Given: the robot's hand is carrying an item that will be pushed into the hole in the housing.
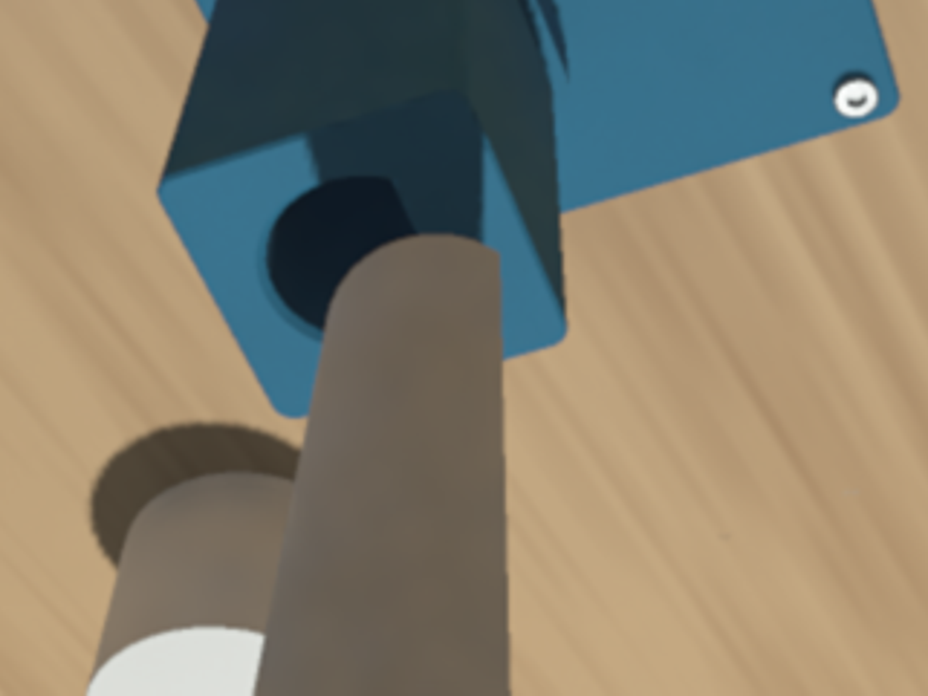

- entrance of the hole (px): [366, 265]
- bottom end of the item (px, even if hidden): [437, 332]
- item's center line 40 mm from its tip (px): [420, 618]
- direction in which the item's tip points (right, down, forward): [0.00, -0.26, 0.96]
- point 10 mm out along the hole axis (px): [359, 334]
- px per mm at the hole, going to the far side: 8.6
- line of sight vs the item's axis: 26°
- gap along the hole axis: 13.2 mm
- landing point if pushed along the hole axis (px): [441, 241]
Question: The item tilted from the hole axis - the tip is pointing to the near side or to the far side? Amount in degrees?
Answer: far side, 13°
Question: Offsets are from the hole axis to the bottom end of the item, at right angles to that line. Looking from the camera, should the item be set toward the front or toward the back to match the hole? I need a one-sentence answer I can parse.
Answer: It should be set toward the back.
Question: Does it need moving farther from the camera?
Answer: Yes.
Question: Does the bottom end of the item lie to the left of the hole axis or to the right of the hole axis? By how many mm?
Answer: right, 6.8 mm
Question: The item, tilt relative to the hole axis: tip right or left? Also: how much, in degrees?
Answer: right, 1°
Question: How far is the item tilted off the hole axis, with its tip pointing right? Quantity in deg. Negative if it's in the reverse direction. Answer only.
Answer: 1
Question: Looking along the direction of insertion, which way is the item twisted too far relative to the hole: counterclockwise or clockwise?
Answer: clockwise
